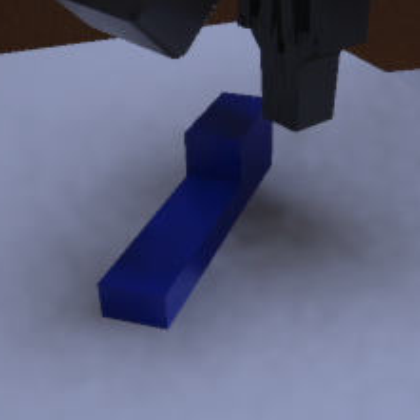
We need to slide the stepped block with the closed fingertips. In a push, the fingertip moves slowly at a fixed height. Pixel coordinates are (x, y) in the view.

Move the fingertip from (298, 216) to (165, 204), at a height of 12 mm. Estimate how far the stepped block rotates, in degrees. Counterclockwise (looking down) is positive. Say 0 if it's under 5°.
-33
